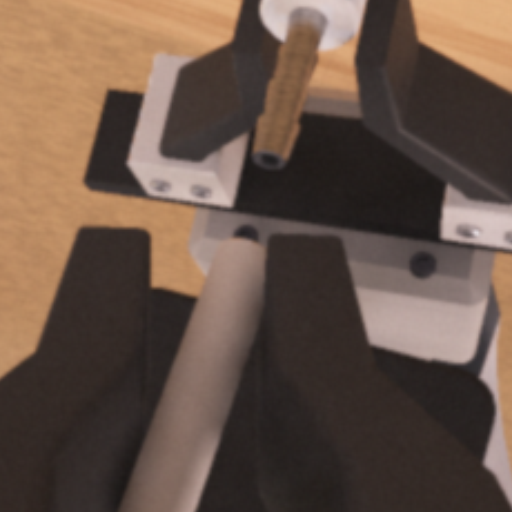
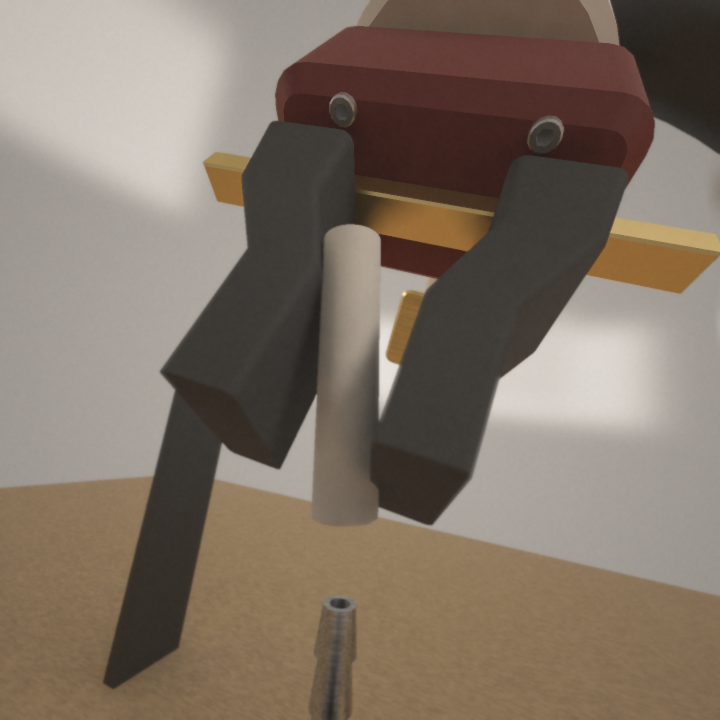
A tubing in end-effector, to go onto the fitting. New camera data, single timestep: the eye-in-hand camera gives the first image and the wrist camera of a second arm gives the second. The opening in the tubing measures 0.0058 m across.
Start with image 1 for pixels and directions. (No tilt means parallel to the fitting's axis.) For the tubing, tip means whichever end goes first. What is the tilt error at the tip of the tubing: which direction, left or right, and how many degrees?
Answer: Right, 4°

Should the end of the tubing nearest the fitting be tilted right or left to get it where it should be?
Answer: left

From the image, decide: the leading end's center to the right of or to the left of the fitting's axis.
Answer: right

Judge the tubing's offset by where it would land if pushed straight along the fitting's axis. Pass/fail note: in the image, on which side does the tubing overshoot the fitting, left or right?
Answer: Right

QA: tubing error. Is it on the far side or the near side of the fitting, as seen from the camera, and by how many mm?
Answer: Far side, 4.6 mm

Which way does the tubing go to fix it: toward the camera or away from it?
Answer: Toward the camera, 4.6 mm.

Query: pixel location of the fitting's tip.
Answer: [269, 160]

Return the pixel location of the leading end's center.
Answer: [249, 254]

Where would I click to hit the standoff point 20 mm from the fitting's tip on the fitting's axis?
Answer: [229, 301]

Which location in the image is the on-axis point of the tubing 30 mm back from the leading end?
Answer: [167, 479]

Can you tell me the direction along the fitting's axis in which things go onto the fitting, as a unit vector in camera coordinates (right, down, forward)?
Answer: [0.28, -0.87, 0.40]

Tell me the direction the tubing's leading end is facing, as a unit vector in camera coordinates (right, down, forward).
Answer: [0.34, -0.86, 0.39]

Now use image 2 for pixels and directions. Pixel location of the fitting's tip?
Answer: [339, 603]

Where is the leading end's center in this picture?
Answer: [344, 518]

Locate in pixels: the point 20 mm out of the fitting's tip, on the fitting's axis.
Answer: [354, 440]

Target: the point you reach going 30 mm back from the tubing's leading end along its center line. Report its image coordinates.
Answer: [351, 284]

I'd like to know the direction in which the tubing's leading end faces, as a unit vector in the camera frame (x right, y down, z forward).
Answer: [-0.02, 0.98, -0.21]

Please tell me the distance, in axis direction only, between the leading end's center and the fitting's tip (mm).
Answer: 11.0 mm

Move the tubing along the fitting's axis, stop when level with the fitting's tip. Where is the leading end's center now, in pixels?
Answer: [335, 623]

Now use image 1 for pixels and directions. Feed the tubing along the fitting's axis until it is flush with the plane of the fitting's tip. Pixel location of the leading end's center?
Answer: [269, 180]
